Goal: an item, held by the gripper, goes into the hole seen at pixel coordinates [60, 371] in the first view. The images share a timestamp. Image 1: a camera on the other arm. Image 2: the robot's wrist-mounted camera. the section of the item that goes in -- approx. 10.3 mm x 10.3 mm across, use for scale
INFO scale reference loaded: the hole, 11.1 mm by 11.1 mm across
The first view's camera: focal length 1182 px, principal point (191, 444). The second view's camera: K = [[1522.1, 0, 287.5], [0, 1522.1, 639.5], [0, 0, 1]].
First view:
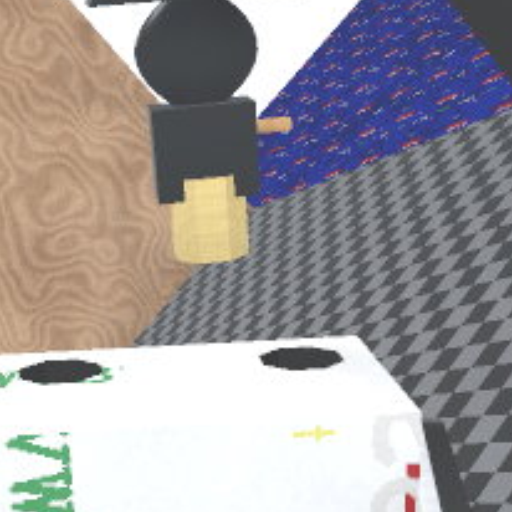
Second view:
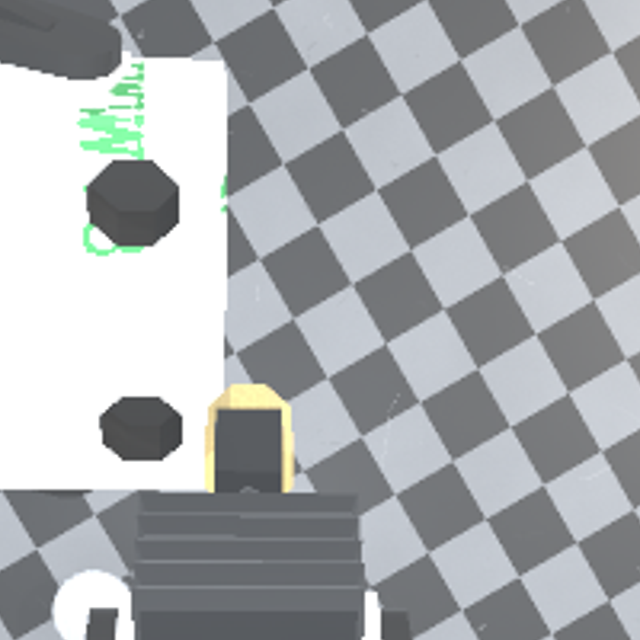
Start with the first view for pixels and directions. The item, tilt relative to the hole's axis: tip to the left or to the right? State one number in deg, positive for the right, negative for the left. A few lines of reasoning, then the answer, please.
Tip at (211, 254)
30 mm back along its center line: (195, 34)
If it were straight, that would be at (205, 33)
The difference has a component of 10.7 px to the left
At about 7.43 px/mm, that's 10.7 / 7.43 = 1.4 mm
Its rear end leans asin(1.4 / 30) = 3° that way, so its tip points to the right
=> 3
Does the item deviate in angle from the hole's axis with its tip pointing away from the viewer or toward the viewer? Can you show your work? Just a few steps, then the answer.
If it were straight, the item would be seen about 79° from end-on
It's seen about 77° from end-on
Its rear end leans 79 - 77 = 2° toward the viewer, so its tip points away from the viewer
=> Away
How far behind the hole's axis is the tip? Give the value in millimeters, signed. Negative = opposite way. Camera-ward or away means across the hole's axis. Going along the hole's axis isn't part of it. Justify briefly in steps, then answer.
The first view: tip at (211, 254), hole at (60, 371)
The second view: tip at (248, 418), hole at (133, 203)
Let g be the gap along the axis, d the offset away from the first view's camera, and s the offset to the right in the first view
s ≈ 21.8 mm
In the first view it looks 15.2 mm out along the axis: 0.96 g + 0.28 d - 0.02 s = 15.2
In the second view it looks 15.2 mm across the axis (right is positive): 1.0 d + 0.04 s = 15.2
Solving: g = 12.1 mm, d = 14.3 mm
=> 14.3
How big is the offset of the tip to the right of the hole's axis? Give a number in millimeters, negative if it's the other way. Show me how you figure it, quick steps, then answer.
Tip at (211, 254), hole at (60, 371)
Gap along the axis ≈ 12.2 mm
Pushed straight in, it lands at (213, 336)
Its miss has a component of 154.7 px to the right
Scale that way ≈ 7.1 px/mm
Offset = 154.7 / 7.1 = 21.8 mm
=> 21.8
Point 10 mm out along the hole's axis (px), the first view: (54, 298)
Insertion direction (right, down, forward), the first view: [0.03, 0.94, 0.34]
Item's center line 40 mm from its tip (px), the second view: (248, 633)
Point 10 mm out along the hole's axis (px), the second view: (132, 247)
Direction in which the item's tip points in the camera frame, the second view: [-0.02, -0.66, 0.75]
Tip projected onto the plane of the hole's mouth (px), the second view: (245, 362)
